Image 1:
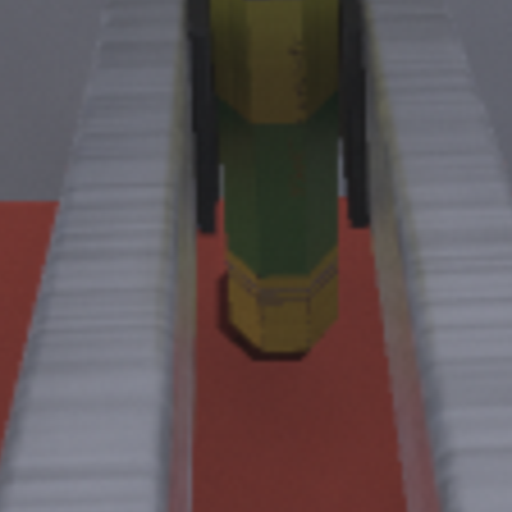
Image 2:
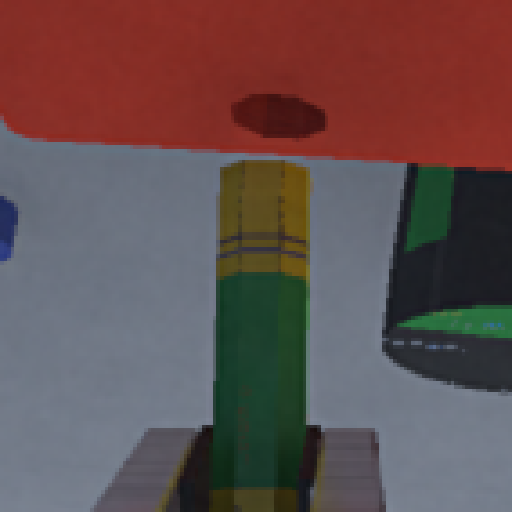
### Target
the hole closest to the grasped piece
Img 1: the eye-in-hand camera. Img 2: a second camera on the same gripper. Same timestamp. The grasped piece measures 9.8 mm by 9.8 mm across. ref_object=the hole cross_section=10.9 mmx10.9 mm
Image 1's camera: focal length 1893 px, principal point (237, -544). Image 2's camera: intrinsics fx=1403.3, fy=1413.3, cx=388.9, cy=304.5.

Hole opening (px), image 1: (273, 302)
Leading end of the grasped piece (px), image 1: (283, 298)
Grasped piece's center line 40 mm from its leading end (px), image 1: (274, 30)
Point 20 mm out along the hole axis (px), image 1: (286, 205)
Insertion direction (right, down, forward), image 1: [-0.04, 0.73, 0.68]
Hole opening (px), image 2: (278, 117)
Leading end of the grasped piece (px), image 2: (266, 174)
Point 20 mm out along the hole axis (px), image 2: (260, 281)
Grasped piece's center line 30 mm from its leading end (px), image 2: (260, 446)
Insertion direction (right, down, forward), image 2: [0.07, -0.94, 0.32]
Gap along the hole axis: 8.7 mm
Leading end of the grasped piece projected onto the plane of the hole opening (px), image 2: (273, 103)
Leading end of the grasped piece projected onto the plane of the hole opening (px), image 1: (278, 338)
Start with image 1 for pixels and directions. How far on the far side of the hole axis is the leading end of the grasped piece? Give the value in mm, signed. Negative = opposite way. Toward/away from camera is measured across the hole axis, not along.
-3.3
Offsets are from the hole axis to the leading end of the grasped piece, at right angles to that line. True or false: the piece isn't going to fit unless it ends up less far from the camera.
False
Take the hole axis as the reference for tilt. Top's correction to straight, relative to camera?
5.0° toward the camera.
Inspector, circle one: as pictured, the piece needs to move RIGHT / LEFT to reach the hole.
Left
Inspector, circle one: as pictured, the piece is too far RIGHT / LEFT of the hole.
Right
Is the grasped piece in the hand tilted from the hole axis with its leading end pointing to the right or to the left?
Right
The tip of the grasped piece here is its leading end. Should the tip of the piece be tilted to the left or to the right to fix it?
The tip should be tilted to the left.
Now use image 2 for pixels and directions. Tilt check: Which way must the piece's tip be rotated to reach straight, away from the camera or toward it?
The tip must be rotated 5.2° away from the camera.
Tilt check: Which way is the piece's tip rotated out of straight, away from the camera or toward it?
The tip is rotated 5.2° toward the camera.
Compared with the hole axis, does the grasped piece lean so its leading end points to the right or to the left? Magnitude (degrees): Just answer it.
Left, 4.9 degrees
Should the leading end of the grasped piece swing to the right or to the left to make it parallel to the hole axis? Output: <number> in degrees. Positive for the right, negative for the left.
4.9
